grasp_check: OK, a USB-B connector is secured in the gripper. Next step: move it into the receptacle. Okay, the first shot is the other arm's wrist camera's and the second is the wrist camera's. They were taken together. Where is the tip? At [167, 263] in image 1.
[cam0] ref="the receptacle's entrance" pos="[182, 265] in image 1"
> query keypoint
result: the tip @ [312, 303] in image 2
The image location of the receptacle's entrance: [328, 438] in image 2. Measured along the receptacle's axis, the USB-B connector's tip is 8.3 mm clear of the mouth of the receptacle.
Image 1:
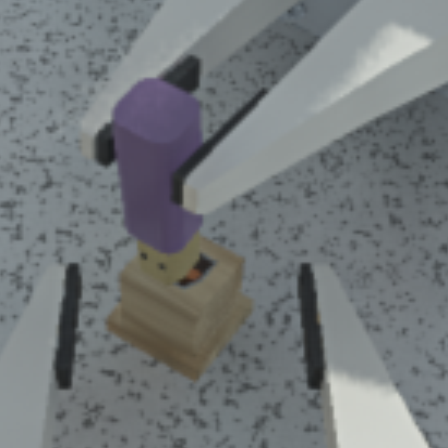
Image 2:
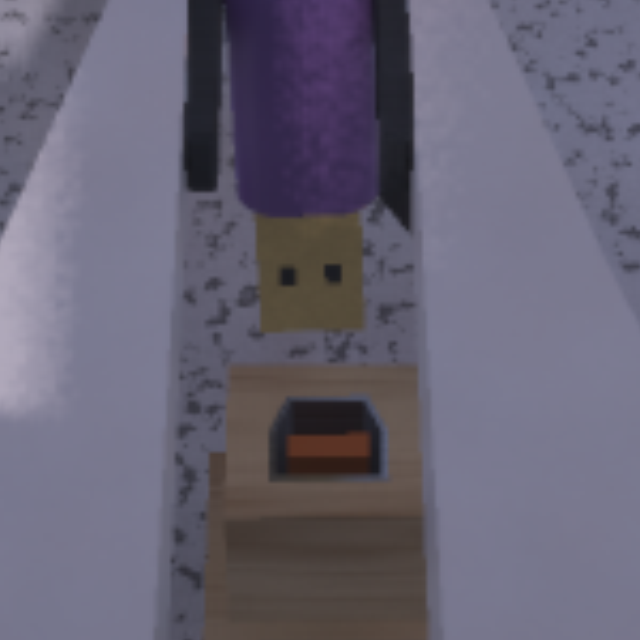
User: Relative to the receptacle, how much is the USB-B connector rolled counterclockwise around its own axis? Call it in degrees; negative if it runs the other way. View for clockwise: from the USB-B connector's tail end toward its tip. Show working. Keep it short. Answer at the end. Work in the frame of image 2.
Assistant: Across its tip, its midline runs from [262, 304] to [363, 302]
Matched to the receptacle, that would run from [262, 305] to [363, 302]
So it's rolled about 0°
Answer: 0
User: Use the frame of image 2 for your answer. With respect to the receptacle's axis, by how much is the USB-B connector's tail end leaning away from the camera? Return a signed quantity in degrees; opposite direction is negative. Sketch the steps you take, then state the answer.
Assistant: If it were straight, the USB-B connector would be seen about 43° from end-on
It's seen about 51° from end-on
Its tail end leans 51 - 43 = 8° away from the camera, so its tip points towards the camera
Answer: 8
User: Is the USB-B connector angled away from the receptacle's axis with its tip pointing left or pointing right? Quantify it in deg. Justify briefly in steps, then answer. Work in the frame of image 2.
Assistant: Tip at [312, 303]
20 mm back along its center line: [303, 92]
If it were straight, that would be at [310, 114]
The difference has a component of 6.8 px left
At about 13.51 px/mm, that's 6.8 / 13.51 = 0.5 mm
Its tail end leans asin(0.5 / 20) = 1° that way, so its tip points right
Answer: 1 deg right
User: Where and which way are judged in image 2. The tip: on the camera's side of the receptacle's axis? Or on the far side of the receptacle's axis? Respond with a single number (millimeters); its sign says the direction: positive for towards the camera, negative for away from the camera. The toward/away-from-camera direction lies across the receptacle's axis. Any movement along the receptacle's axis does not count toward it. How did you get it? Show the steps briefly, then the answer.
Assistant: Image 2: tip at [312, 303], receptacle at [328, 438]
Image 1: tip at [167, 263], receptacle at [182, 265]
Let g be the gap along the axis, d the offset away from image 2's camera, and s the offset to the right in image 2
s ≈ -1.1 mm
In image 2 it looks 10.4 mm out along the axis: 0.65 g + 0.76 d = 10.4
In image 1 it looks 0.3 mm out along the axis: 0.62 g - 0.66 d + 0.42 s = 0.3
Solving: g = 8.3 mm, d = 6.6 mm
Answer: -6.6
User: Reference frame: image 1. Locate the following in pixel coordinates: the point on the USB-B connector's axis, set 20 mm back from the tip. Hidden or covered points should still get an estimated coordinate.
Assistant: [162, 194]
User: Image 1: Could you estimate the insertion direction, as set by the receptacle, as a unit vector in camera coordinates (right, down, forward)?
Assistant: [-0.04, 0.60, 0.80]
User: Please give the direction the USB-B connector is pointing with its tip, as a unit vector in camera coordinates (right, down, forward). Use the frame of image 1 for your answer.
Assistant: [0.02, 0.50, 0.87]
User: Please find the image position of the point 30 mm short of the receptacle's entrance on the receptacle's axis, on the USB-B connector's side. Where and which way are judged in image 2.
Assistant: [326, 159]
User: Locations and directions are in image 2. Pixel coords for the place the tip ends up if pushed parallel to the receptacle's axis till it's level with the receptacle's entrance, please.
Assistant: [313, 374]
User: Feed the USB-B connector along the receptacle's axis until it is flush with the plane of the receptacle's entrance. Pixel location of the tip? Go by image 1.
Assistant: [166, 293]
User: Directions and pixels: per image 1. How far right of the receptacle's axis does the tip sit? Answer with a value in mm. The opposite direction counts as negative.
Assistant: -2.7
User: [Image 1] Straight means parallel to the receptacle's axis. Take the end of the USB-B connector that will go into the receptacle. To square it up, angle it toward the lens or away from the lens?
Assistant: Toward the lens
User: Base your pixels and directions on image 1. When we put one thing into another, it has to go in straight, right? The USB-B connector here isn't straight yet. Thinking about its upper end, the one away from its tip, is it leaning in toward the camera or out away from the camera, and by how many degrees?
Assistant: In toward the camera, 7 degrees.
